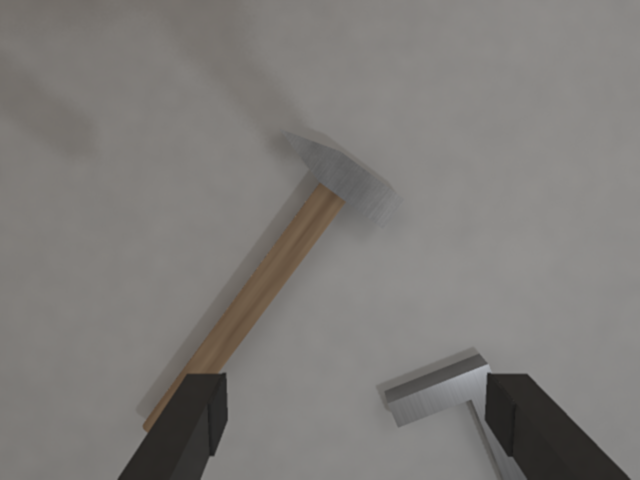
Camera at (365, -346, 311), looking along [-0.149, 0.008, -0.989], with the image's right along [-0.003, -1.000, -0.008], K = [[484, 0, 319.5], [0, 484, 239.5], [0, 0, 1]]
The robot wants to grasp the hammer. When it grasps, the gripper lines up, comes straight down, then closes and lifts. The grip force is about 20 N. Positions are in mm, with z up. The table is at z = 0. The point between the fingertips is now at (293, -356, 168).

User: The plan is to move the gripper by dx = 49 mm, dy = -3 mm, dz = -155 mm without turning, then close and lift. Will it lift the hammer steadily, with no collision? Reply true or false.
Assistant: true

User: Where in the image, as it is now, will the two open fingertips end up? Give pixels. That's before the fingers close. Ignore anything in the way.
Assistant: (279, 203) and (411, 202)

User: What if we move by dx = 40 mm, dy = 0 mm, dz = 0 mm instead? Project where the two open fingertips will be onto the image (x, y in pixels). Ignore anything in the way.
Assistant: (223, 272) and (491, 271)

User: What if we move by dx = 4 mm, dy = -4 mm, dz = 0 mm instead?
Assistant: (240, 383) and (499, 383)

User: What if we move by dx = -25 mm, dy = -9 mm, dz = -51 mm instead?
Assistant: (274, 395) and (464, 395)

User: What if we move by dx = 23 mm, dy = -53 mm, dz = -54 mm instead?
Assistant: (376, 284) and (571, 284)
